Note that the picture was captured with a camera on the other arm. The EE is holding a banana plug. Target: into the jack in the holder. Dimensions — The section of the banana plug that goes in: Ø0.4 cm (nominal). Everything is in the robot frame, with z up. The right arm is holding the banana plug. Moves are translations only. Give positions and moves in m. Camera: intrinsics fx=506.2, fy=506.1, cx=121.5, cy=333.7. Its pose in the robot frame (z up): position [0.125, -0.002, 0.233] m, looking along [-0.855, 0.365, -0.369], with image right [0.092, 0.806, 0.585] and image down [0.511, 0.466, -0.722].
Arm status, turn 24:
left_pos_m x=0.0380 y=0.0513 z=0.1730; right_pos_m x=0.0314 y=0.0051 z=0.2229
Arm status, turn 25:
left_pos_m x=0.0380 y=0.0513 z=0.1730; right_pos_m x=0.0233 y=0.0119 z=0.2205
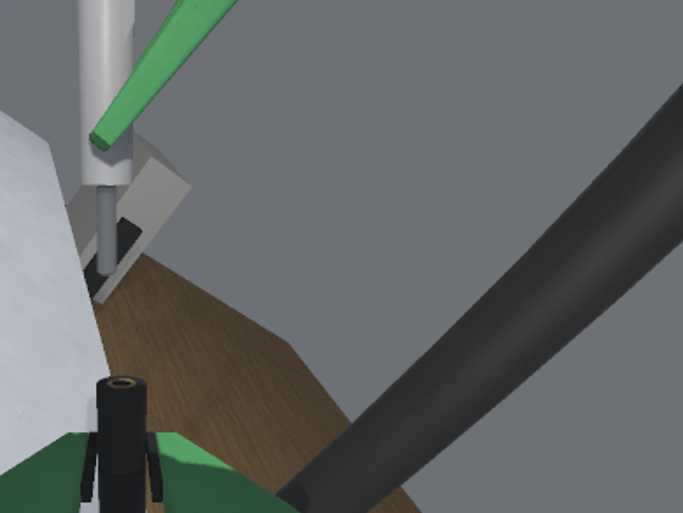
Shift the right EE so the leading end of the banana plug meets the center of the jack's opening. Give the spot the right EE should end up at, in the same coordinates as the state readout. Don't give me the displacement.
x=0.0306 y=0.0272 z=0.2033
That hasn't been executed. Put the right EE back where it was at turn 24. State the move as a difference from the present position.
x=0.0081 y=-0.0068 z=0.0024
